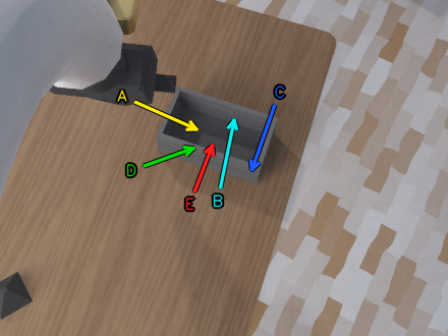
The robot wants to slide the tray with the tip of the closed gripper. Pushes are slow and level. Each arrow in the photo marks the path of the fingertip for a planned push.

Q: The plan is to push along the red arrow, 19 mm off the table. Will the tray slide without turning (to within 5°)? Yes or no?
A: Yes
